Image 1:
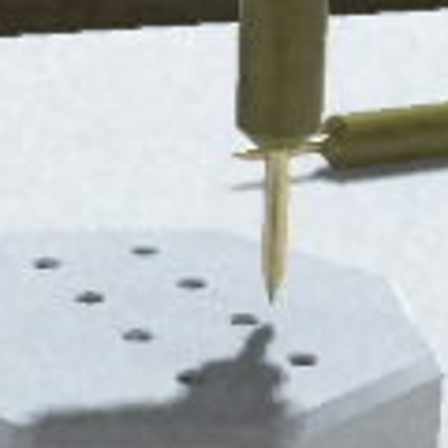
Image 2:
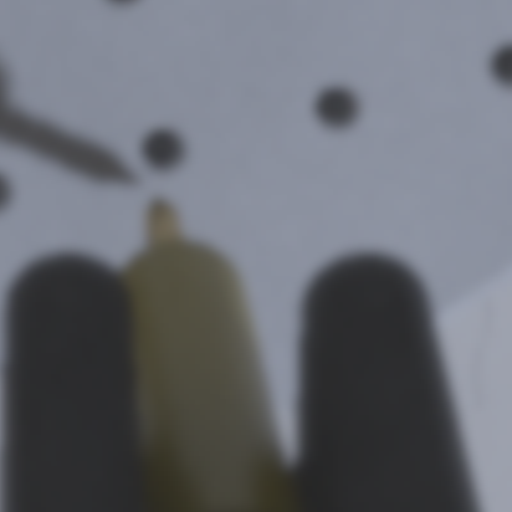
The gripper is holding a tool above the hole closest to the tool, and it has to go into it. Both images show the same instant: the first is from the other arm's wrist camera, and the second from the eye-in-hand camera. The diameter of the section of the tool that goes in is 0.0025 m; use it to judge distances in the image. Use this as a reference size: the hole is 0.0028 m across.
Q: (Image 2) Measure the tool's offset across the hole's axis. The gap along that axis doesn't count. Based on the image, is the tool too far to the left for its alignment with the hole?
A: Yes
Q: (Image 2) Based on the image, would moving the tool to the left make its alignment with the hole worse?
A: Yes
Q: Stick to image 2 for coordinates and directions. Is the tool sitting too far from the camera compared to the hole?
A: Yes
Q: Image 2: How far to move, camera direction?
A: 2.7 mm toward the camera.
